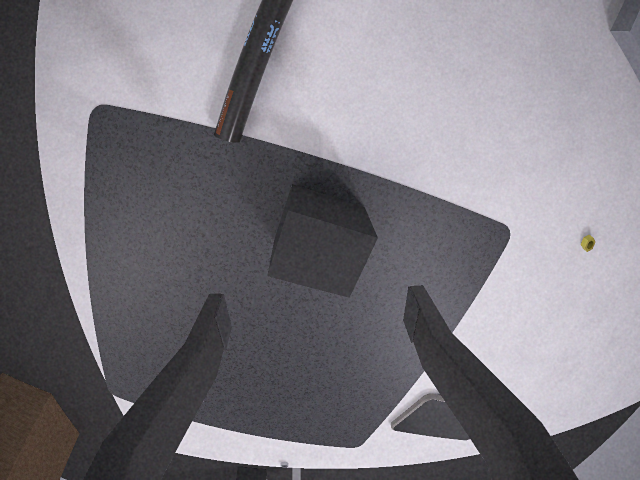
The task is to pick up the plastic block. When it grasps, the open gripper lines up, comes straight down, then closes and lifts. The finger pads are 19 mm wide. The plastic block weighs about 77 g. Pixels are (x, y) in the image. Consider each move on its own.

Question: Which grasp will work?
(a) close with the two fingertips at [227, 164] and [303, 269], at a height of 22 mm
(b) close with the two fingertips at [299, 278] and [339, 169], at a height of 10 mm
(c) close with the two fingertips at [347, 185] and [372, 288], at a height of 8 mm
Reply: (b)
